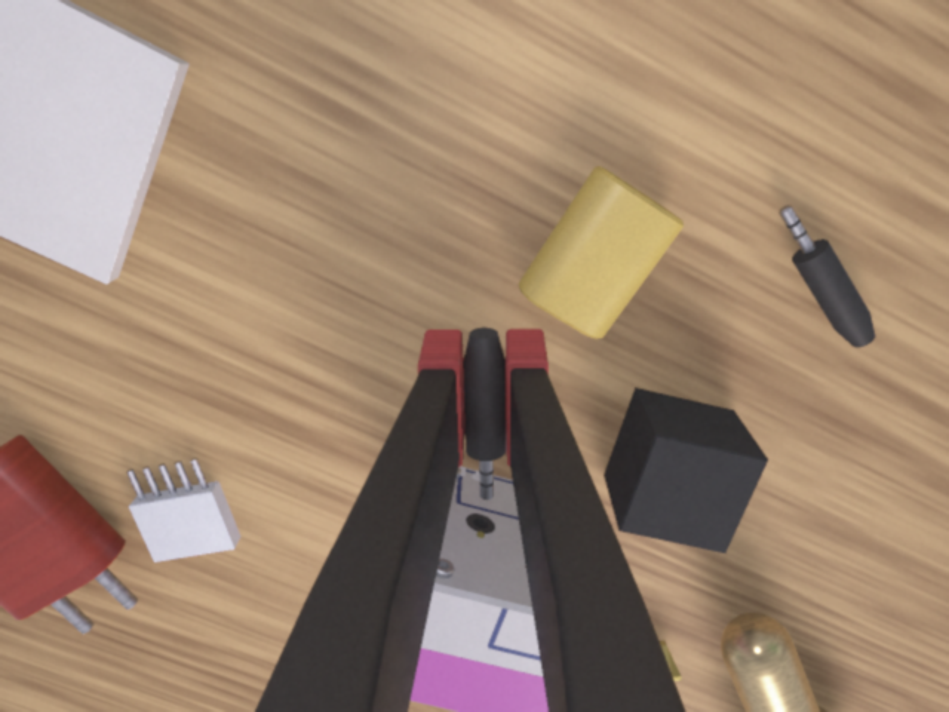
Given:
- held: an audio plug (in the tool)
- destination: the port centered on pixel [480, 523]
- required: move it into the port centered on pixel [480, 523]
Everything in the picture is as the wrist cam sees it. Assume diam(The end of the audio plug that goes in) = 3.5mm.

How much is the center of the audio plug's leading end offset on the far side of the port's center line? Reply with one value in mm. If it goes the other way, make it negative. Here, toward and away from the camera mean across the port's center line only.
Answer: 7.7
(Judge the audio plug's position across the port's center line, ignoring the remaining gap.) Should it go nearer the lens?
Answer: Yes
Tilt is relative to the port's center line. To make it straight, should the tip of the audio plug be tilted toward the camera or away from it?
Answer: The tip should be tilted 7° toward the camera.
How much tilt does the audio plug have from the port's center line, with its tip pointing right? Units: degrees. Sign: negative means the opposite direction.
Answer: 17
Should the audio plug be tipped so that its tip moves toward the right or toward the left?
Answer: Its tip should move toward the left.
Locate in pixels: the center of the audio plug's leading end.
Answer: (486, 497)
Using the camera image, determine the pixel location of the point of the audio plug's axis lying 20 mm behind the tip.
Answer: (485, 428)
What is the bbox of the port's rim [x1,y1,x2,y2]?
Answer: [473, 518, 488, 528]
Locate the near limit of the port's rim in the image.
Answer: (479, 527)
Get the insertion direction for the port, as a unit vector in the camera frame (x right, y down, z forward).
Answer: [-0.29, 0.88, 0.37]
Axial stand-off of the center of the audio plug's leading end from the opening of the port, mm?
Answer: 2.6 mm
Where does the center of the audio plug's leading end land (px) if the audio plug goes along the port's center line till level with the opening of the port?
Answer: (483, 505)
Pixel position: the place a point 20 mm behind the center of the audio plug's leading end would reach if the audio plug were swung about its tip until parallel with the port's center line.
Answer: (511, 429)
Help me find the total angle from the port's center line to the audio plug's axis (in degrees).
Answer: 18
